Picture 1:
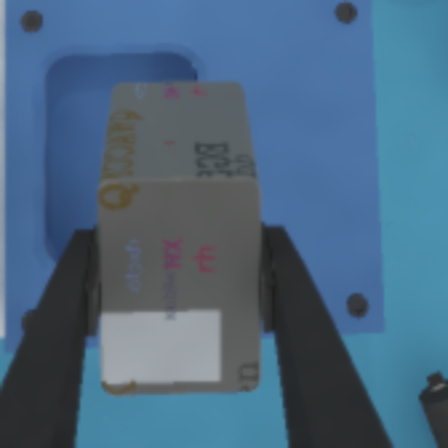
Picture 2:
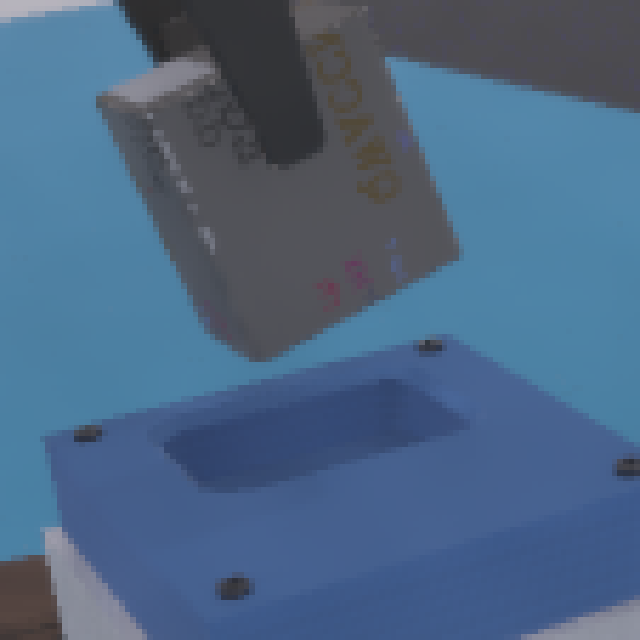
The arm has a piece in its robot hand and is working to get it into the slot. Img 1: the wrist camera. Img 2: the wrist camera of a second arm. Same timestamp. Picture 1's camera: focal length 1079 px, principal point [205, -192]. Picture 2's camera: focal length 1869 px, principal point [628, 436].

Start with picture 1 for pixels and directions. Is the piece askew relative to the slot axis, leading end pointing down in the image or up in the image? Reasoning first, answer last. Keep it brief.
Leading end at [178, 171]
30 mm back along its center line: [179, 263]
If it were straight, that would be at [191, 211]
The difference has a component of 53.7 px down in the image
At about 6.92 px/mm, that's 53.7 / 6.92 = 7.8 mm
Its back end leans asin(7.8 / 30) = 15° that way, so its leading end points up in the image
Answer: up
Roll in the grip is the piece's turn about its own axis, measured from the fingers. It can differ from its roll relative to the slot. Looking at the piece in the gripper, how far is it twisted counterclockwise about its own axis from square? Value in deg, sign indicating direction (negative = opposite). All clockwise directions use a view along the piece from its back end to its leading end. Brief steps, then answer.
Across its leading end, its midline runs from [112, 172] to [244, 170]
Square in the fingers, that would run from [112, 172] to [244, 170]
So it's rolled about 0°
Answer: 0
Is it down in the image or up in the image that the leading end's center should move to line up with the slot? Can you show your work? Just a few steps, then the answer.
Leading end at [178, 171], slot at [122, 160]
Gap along the axis ≈ 22.4 mm
Pushed straight in, it lands at [171, 148]
Its miss has a component of 11.4 px up in the image
Scale that way ≈ 5.21 px/mm
Offset = 11.4 / 5.21 = 2.2 mm
Answer: down
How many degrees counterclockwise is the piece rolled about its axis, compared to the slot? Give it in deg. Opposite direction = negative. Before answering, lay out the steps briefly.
Across its leading end, its midline runs from [112, 172] to [244, 170]
Matched to the slot, that would run from [112, 172] to [244, 170]
So it's rolled about 0°
Answer: 0
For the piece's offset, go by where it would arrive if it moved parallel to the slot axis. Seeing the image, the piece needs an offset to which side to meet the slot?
The left
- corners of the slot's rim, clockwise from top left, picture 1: [42, 57], [198, 52], [202, 265], [43, 273]
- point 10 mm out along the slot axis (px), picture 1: [122, 170]
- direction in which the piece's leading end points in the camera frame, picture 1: [-0.03, -0.13, 0.99]
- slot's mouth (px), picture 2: [315, 423]
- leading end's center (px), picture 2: [333, 294]
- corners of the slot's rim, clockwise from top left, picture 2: [150, 426], [397, 363], [483, 419], [219, 493]
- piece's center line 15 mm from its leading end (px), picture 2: [291, 199]
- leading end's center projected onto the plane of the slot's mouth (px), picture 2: [353, 439]
